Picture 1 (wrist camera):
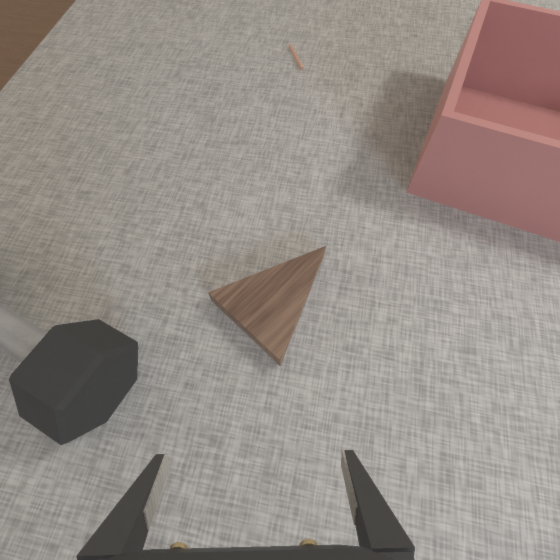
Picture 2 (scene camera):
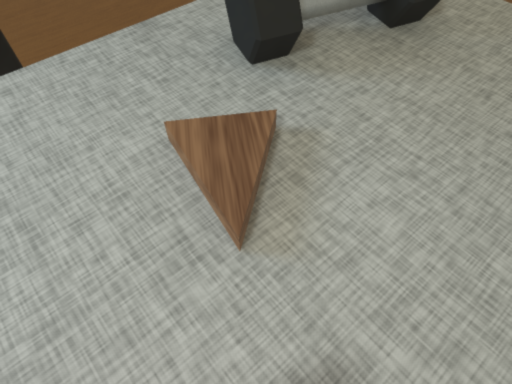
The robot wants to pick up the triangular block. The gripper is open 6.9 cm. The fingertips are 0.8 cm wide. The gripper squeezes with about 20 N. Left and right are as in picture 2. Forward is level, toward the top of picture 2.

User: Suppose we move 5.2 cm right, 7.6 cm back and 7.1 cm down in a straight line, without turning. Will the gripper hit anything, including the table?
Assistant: No.
